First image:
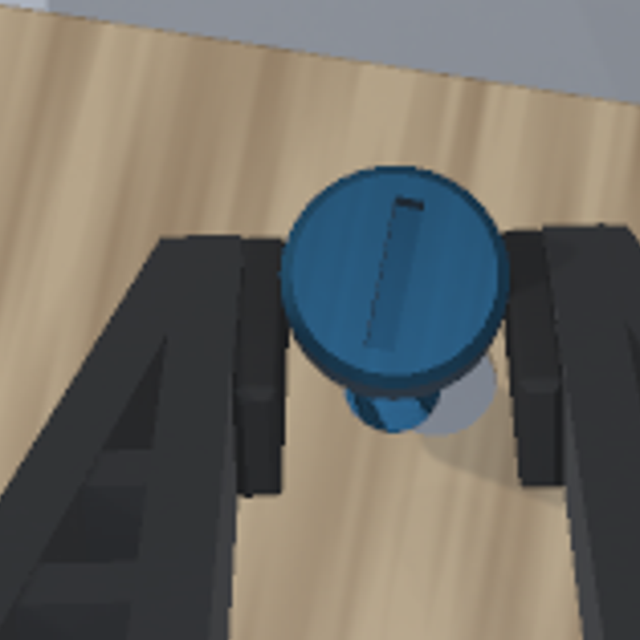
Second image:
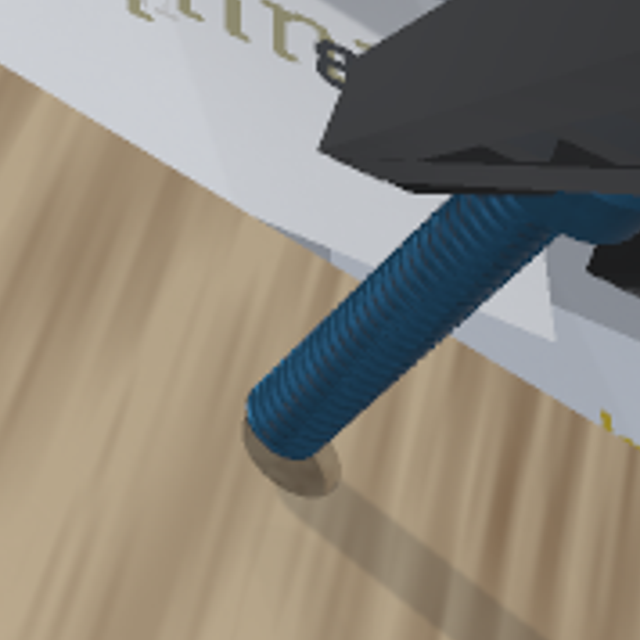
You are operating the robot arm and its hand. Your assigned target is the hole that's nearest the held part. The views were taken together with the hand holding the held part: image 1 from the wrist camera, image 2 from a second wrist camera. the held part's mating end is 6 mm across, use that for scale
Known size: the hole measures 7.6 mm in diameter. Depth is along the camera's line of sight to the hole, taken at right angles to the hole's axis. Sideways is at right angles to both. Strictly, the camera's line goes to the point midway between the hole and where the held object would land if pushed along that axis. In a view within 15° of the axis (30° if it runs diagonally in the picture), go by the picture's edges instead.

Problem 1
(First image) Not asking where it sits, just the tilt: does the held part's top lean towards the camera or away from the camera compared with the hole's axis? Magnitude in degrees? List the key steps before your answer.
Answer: Bottom at (392, 386)
30 mm back along its center line: (394, 292)
If it were straight, that would be at (387, 216)
The difference has a component of 74.6 px towards the camera
At about 18.31 px/mm, that's 74.6 / 18.31 = 4.1 mm
Its top leans asin(4.1 / 30) = 8° that way, so its bottom points away from the camera
=> Towards, 8°

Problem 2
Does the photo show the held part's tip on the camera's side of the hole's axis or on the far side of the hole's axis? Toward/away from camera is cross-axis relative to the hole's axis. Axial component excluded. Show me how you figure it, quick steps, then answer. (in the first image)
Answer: The first image: bottom at (392, 386), hole at (436, 377)
The second image: bottom at (283, 422), hole at (291, 450)
Let g be the gap along the axis, d the offset away from the first image's camera, and s the offset to the right in the first image
s ≈ -2.6 mm
In the first image it looks -0.6 mm out along the axis: 0.3 g + 0.95 d + 0.02 s = -0.6
In the second image it looks 1.0 mm out along the axis: 0.78 g + 0.56 d + 0.28 s = 1.0
Solving: g = 3.4 mm, d = -1.7 mm
=> Camera's side

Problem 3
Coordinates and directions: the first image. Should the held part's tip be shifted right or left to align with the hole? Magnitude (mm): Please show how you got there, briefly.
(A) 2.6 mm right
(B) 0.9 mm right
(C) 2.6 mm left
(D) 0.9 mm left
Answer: Bottom at (392, 386), hole at (436, 377)
Gap along the axis ≈ 3.4 mm
Pushed straight in, it lands at (393, 403)
Its miss has a component of 43.0 px left
Scale that way ≈ 16.23 px/mm
Offset = 43.0 / 16.23 = 2.6 mm
=> A

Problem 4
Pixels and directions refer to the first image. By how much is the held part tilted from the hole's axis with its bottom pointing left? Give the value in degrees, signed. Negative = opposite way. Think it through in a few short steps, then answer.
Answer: Bottom at (392, 386)
30 mm back along its center line: (394, 292)
If it were straight, that would be at (387, 216)
The difference has a component of 6.5 px right
At about 19.56 px/mm, that's 6.5 / 19.56 = 0.3 mm
Its top leans asin(0.3 / 30) = 1° that way, so its bottom points left
=> 1
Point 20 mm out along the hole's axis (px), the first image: (437, 271)
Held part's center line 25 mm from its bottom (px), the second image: (506, 213)
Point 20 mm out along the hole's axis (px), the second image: (461, 260)
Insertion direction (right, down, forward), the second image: [-0.43, 0.64, 0.64]
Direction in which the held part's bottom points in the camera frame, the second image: [-0.41, 0.54, 0.73]
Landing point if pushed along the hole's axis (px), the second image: (255, 453)

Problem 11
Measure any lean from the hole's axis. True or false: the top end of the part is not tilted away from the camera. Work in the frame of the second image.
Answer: True

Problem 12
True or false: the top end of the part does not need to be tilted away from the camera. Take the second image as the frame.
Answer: False
